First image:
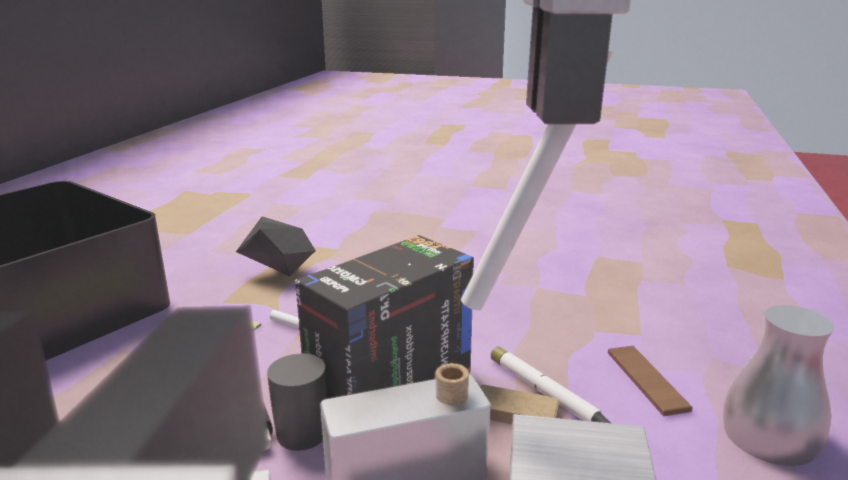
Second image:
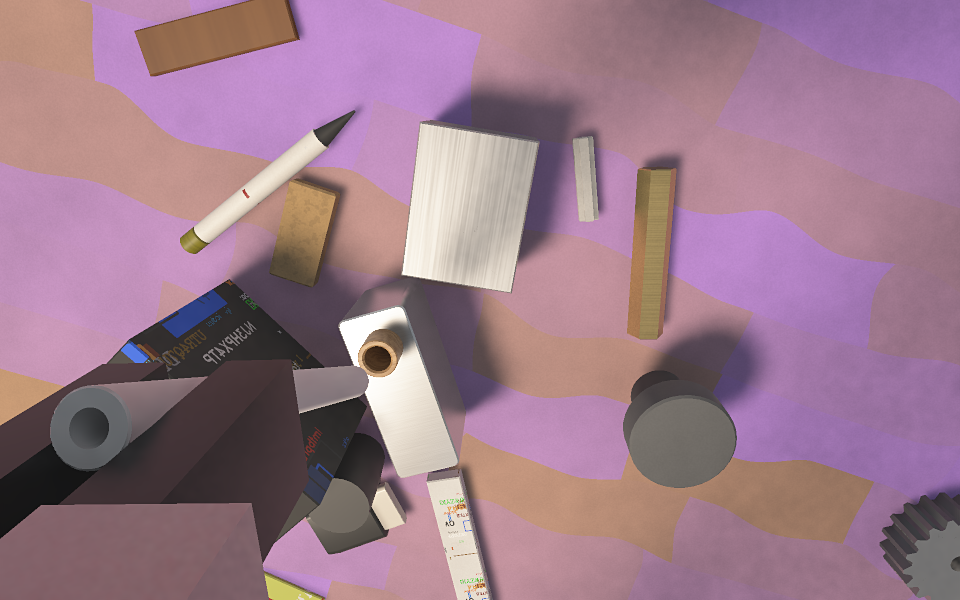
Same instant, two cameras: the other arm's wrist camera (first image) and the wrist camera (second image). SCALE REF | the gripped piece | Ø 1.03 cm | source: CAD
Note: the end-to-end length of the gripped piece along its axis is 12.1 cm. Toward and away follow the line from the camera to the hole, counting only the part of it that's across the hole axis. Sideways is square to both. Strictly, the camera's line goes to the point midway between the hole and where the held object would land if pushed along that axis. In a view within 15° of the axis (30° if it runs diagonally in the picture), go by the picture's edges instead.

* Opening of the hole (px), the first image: [452, 372]
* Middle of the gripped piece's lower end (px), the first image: [471, 303]
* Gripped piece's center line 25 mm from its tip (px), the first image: [495, 257]
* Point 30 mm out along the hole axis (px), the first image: [453, 316]
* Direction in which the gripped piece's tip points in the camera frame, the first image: [-0.39, 0.85, 0.35]
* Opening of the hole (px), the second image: [377, 359]
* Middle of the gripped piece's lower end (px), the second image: [353, 381]
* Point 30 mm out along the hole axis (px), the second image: [358, 394]
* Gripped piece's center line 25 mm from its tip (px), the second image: [329, 385]
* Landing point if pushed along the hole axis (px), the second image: [377, 339]
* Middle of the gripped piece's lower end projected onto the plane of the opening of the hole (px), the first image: [469, 373]
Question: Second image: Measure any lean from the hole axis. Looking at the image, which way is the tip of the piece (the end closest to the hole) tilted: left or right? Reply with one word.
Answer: right
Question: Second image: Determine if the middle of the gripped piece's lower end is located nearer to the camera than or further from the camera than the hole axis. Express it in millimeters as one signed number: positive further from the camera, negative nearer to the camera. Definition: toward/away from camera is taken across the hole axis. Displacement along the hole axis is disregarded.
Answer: -7.4
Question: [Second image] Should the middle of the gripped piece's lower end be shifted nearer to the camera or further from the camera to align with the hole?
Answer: Further
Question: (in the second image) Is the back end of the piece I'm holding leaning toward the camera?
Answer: Yes.
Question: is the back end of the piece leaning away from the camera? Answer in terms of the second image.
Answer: no
